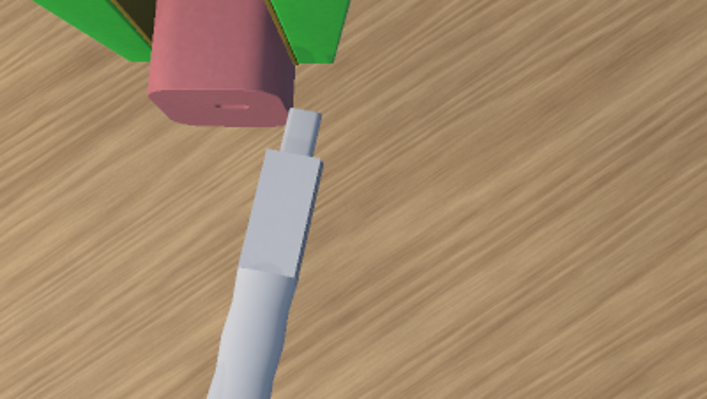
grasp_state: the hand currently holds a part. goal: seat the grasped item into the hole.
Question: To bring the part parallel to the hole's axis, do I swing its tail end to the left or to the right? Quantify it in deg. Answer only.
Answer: right, 10°
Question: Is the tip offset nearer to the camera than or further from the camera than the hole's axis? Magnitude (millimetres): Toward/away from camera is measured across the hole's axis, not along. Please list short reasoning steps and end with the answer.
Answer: Tip at (306, 111), hole at (231, 106)
Gap along the axis ≈ 1.3 mm
Pushed straight in, it lands at (306, 101)
Its miss has a component of 8.7 px nearer to the camera
Scale that way ≈ 1.96 px/mm
Offset = 8.7 / 1.96 = 4.4 mm
Answer: nearer, 4.4 mm
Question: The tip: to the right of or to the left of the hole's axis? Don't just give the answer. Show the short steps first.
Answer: Tip at (306, 111), hole at (231, 106)
Gap along the axis ≈ 1.3 mm
Pushed straight in, it lands at (306, 101)
Its miss has a component of 74.4 px to the right
Scale that way ≈ 8.26 px/mm
Offset = 74.4 / 8.26 = 9.0 mm
Answer: right
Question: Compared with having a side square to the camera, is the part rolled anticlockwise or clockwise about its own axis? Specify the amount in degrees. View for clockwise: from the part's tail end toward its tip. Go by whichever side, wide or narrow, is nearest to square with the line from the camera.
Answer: anticlockwise, 10°
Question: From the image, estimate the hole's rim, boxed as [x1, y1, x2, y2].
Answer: [214, 104, 249, 108]
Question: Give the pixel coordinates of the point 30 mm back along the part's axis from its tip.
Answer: (245, 369)
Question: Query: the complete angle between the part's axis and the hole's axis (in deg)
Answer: 10°
